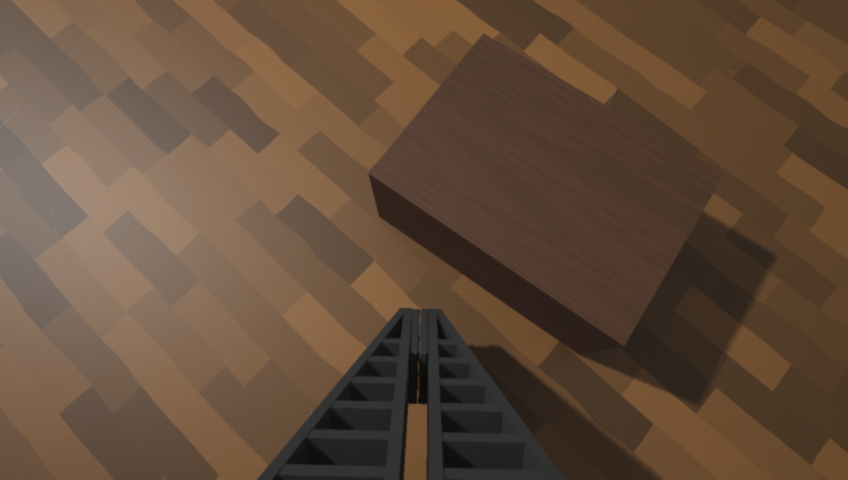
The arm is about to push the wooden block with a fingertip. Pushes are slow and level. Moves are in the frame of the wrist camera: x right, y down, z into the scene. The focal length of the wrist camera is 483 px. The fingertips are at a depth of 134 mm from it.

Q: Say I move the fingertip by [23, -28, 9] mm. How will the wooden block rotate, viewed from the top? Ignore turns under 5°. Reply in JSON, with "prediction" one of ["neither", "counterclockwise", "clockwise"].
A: {"prediction": "neither"}

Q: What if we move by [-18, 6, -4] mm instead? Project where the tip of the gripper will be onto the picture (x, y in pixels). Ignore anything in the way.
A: [351, 356]

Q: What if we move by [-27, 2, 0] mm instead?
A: [320, 339]
